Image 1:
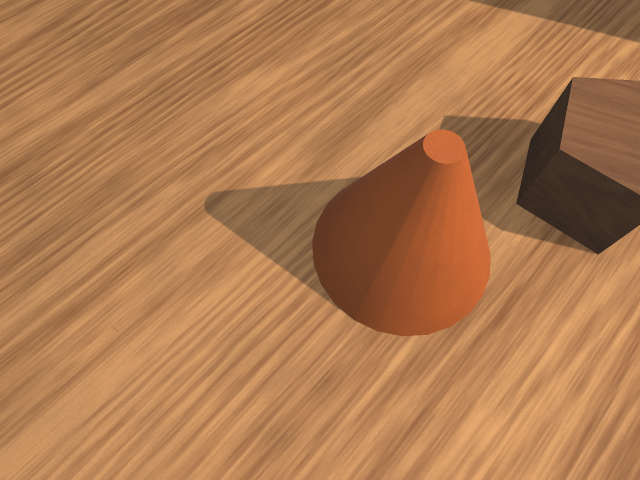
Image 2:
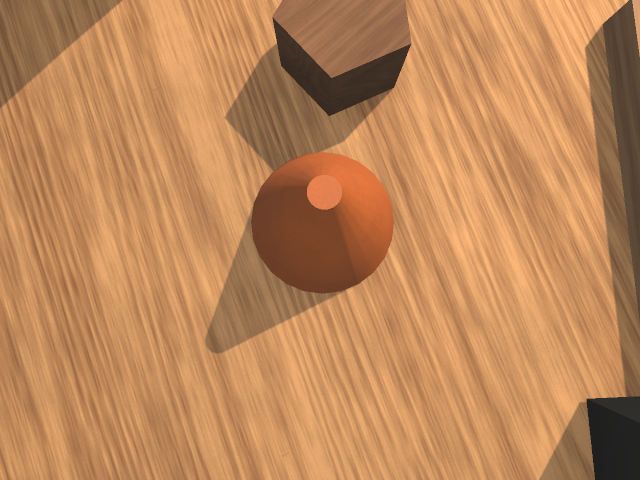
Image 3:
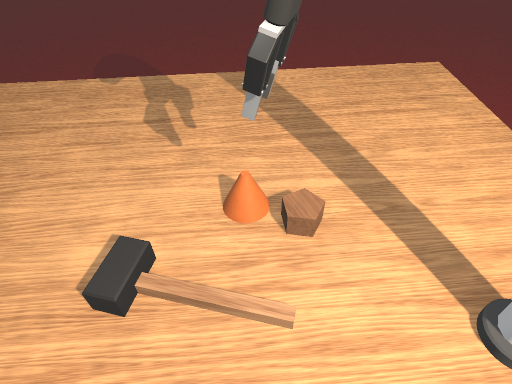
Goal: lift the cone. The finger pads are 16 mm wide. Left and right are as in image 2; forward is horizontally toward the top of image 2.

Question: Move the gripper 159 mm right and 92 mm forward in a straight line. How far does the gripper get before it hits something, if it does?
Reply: All the way
